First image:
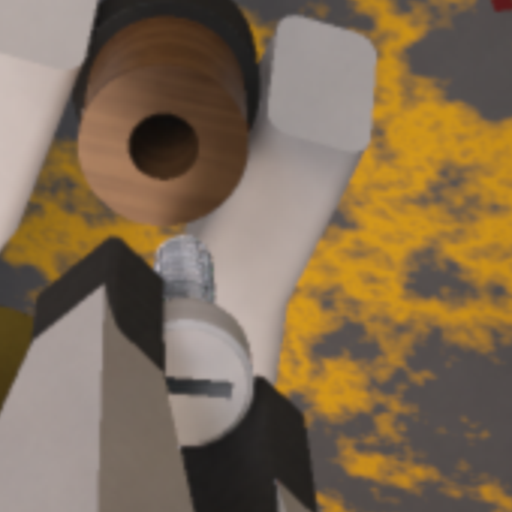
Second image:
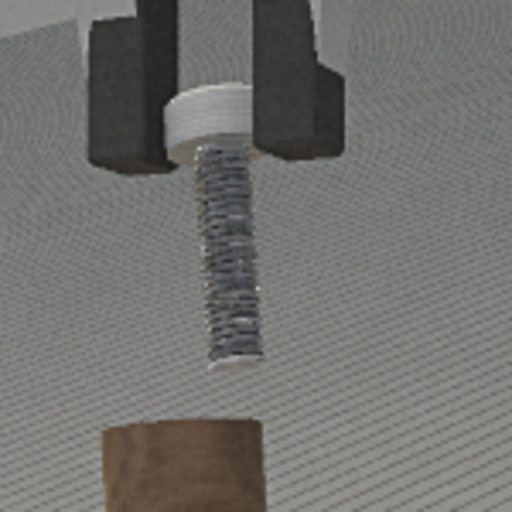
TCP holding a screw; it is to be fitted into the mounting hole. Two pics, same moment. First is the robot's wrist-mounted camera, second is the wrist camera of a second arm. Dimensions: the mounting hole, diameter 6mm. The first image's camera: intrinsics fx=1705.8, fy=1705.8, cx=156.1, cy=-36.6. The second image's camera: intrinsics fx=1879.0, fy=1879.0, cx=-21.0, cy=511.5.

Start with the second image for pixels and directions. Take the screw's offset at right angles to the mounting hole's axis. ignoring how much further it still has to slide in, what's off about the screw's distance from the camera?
it's too close

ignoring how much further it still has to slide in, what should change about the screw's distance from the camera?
make it farther

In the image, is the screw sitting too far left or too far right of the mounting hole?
Right

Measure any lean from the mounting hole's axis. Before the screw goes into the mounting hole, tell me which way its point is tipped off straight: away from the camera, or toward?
Toward
